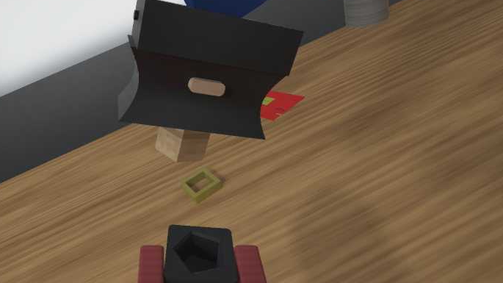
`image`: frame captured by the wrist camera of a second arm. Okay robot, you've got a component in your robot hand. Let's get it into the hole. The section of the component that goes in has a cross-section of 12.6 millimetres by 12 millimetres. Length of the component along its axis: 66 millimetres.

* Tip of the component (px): (179, 151)
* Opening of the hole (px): (200, 251)
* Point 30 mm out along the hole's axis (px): (207, 164)
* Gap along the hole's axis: 30 mm
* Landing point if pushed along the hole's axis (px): (176, 235)
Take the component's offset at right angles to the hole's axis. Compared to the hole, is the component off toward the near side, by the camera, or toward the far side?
Toward the far side, 5 mm.
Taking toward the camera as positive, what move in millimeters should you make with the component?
5 mm
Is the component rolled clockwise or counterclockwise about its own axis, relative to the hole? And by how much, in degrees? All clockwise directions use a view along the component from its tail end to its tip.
13.0 deg counterclockwise
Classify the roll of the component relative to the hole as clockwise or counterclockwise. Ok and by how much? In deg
13.0 deg counterclockwise
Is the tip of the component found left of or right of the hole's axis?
Left
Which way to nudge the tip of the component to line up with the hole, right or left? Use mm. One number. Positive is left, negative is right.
-7
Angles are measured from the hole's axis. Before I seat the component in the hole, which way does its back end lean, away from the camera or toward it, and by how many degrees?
Away from the camera, by 7.0 degrees.
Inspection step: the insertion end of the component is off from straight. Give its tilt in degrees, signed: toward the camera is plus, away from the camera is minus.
7.0°
